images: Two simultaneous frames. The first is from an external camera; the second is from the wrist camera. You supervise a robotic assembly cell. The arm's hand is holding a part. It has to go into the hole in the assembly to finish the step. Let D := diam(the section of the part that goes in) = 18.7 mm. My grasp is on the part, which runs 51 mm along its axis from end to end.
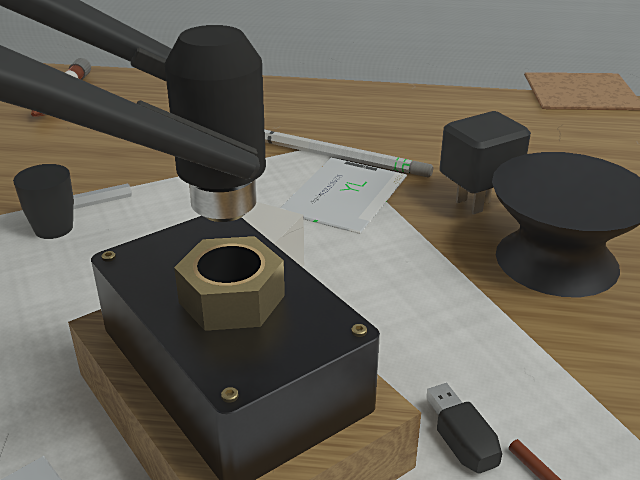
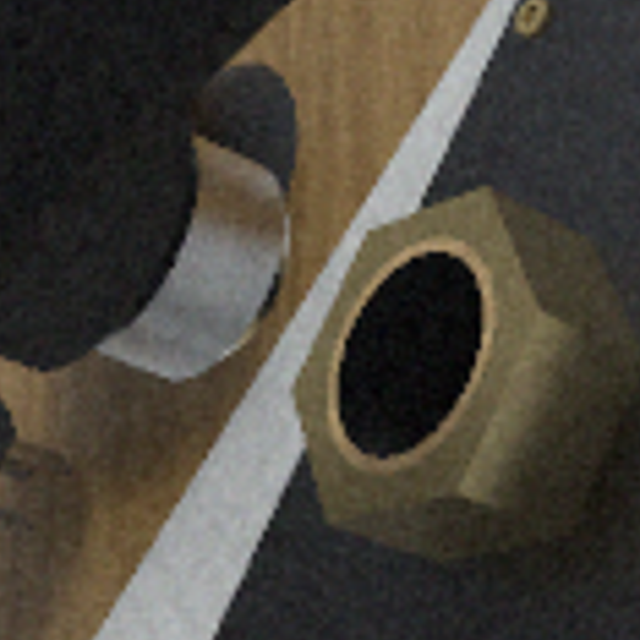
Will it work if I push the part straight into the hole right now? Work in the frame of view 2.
Yes. It's lined up and straight, so push it straight in.
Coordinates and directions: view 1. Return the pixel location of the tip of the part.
[224, 209]
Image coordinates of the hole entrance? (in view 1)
[229, 263]
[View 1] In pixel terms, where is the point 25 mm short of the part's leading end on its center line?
[218, 130]
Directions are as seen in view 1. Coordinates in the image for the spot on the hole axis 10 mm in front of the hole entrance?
[226, 236]
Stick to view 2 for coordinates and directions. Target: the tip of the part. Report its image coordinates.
[238, 281]
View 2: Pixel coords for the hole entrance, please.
[408, 353]
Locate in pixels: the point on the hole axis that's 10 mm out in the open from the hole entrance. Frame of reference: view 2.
[322, 315]
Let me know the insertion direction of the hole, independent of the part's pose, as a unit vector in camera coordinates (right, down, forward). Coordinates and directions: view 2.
[0.68, 0.40, 0.61]
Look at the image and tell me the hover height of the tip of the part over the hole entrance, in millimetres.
19.0
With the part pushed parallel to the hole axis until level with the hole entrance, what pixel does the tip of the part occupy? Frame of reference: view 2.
[407, 354]
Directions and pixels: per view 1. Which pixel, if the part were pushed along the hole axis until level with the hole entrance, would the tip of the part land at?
[228, 263]
